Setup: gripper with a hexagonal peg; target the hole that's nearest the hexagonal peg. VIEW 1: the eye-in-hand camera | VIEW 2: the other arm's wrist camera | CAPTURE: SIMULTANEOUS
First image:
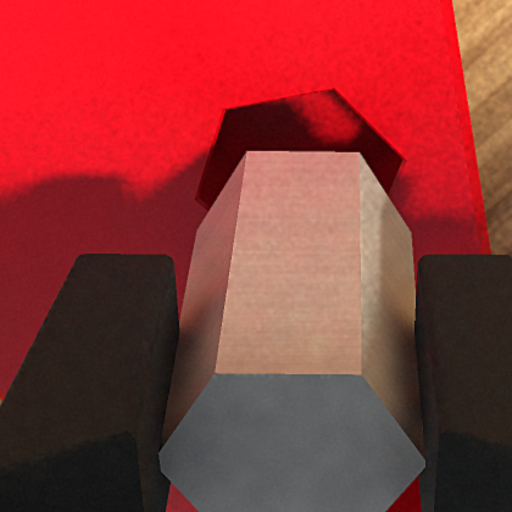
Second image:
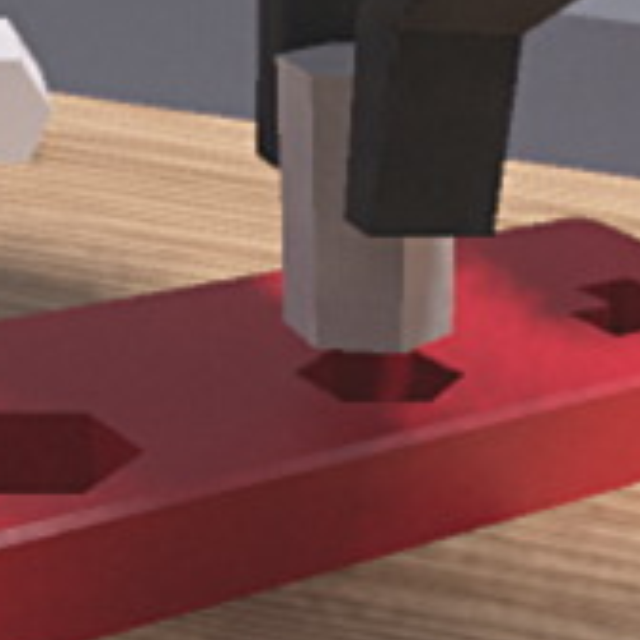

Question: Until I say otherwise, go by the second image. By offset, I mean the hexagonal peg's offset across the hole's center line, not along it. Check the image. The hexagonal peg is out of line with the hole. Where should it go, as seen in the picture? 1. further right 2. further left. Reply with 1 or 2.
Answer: 1
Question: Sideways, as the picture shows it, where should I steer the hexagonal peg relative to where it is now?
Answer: Further right
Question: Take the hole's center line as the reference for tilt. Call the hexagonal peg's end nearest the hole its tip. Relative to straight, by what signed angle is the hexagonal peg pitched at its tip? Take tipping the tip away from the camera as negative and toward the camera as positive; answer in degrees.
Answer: +2°
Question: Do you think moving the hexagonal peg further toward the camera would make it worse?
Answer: Yes
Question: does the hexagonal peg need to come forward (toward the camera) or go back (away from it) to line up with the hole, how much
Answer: back, 1 mm
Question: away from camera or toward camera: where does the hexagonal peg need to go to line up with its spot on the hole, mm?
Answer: away from camera, 1 mm
